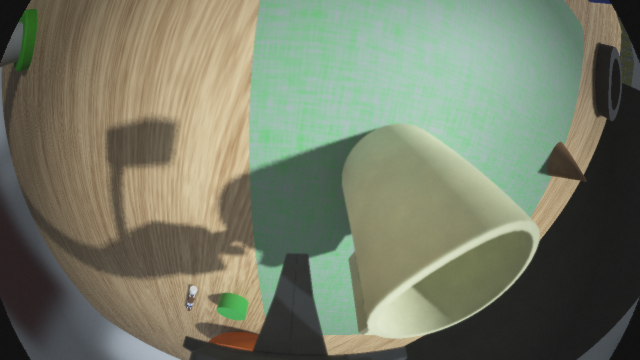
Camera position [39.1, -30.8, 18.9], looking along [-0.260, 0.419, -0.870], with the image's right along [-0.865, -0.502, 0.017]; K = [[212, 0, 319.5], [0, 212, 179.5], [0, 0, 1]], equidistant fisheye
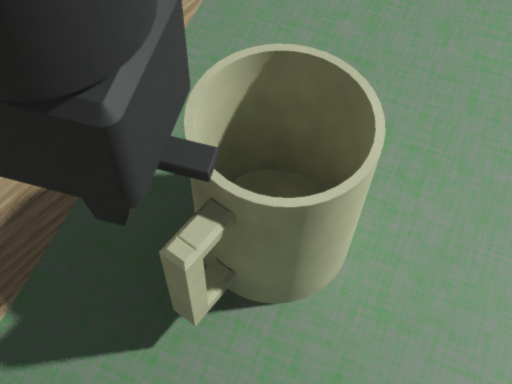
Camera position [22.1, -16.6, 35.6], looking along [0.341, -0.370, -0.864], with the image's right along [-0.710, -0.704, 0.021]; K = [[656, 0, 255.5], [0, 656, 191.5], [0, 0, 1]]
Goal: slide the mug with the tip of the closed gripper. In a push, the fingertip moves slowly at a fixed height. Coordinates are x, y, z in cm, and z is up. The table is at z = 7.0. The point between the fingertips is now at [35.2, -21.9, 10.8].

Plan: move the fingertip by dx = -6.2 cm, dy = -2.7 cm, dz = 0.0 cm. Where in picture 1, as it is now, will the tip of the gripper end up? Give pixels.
[404, 258]

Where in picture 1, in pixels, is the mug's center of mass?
[411, 222]

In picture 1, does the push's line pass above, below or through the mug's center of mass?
Below it

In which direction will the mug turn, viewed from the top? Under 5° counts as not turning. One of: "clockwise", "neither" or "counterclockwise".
counterclockwise

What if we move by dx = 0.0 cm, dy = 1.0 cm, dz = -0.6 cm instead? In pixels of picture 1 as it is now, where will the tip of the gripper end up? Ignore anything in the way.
[291, 257]

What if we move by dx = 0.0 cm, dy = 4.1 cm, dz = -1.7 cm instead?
[275, 267]
